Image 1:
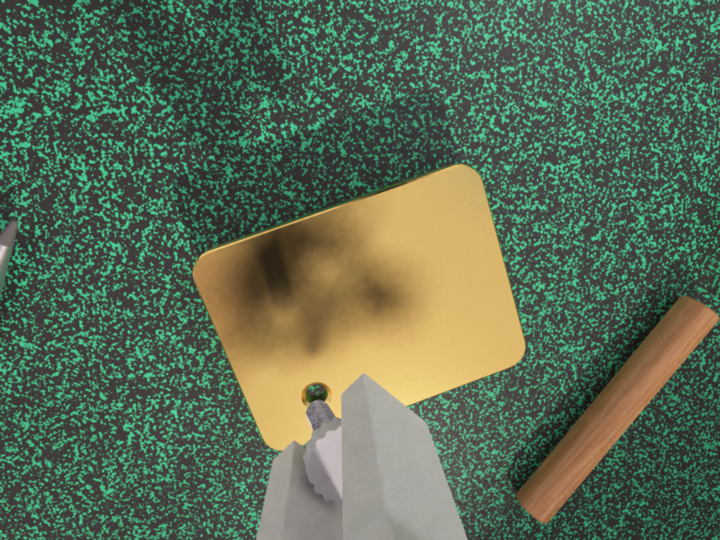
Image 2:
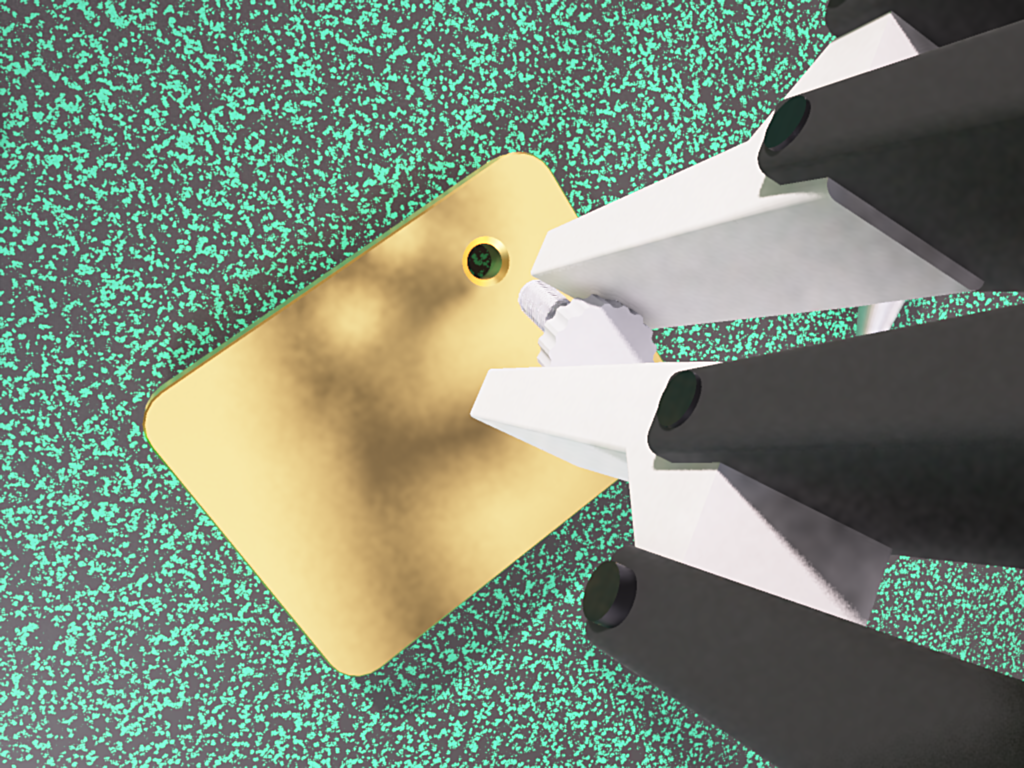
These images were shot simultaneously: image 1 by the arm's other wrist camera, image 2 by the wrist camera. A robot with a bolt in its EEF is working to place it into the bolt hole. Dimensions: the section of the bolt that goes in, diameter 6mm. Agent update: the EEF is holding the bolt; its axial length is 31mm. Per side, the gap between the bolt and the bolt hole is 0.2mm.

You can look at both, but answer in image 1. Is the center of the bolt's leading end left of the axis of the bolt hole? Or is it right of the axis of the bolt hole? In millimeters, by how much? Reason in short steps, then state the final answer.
Tip at [317, 411], bolt hole at [316, 396]
Gap along the axis ≈ 19.7 mm
Pushed straight in, it lands at [314, 377]
Its miss has a component of 0.2 px left
Scale that way ≈ 3.56 px/mm
Offset = 0.2 / 3.56 = 0.1 mm
So: Left, 0.1 mm
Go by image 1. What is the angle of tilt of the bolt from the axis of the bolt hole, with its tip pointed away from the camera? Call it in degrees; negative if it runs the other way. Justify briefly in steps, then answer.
Tip at [317, 411]
20 mm back along its center line: [334, 442]
If it were straight, that would be at [322, 459]
The difference has a component of 14.6 px closer to the camera
At about 4.43 px/mm, that's 14.6 / 4.43 = 3.3 mm
Its back end leans asin(3.3 / 20) = 9° that way, so its tip points farther from the camera
So: 9
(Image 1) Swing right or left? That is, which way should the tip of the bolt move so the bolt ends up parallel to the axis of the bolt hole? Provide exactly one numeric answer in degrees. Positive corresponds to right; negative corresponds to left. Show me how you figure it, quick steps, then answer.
Tip at [317, 411]
20 mm back along its center line: [334, 442]
If it were straight, that would be at [322, 459]
The difference has a component of 13.7 px right
At about 4.96 px/mm, that's 13.7 / 4.96 = 2.8 mm
Its back end leans asin(2.8 / 20) = 8° that way, so its tip points left
So: 8
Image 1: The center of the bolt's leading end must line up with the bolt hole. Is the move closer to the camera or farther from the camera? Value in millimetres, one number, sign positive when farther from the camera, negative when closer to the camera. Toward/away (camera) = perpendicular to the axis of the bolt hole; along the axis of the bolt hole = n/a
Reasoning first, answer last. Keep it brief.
Image 1: tip at [317, 411], bolt hole at [316, 396]
Image 2: tip at [536, 297], bolt hole at [486, 261]
Let g be the gap along the axis, d the offset away from image 1's camera, and s the offset to the right in image 1
s ≈ -0.1 mm
In image 1 it looks 3.7 mm out along the axis: 0.44 g + 0.9 d = 3.7
In image 2 it looks 8.0 mm out along the axis: 0.3 g - 0.35 d - 0.89 s = 8.0
Solving: g = 19.8 mm, d = -5.6 mm
So: 5.6
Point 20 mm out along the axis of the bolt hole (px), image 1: [320, 433]
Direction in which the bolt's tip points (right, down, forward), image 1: [-0.25, -0.03, 0.97]
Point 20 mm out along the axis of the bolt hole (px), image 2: [525, 263]
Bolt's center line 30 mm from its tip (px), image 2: [600, 357]
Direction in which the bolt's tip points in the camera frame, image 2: [-0.25, -0.33, 0.91]
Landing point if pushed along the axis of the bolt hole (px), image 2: [496, 292]
